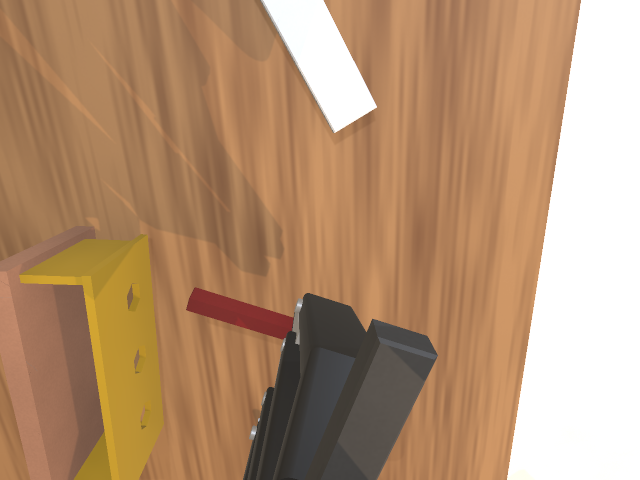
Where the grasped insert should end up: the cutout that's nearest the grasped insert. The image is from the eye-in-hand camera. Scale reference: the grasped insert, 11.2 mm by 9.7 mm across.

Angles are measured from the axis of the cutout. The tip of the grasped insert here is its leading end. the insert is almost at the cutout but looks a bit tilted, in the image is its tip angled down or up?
its tip is angled up.
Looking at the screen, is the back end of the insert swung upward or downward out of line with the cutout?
downward
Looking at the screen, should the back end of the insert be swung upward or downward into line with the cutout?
upward
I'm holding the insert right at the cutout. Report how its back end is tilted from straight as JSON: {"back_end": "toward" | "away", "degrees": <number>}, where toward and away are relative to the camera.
{"back_end": "away", "degrees": 4}
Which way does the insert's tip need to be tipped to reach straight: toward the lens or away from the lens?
Away from the lens, by 4°.
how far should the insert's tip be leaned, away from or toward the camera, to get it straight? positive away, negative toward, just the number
+4°
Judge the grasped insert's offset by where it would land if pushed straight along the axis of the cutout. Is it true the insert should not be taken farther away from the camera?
No
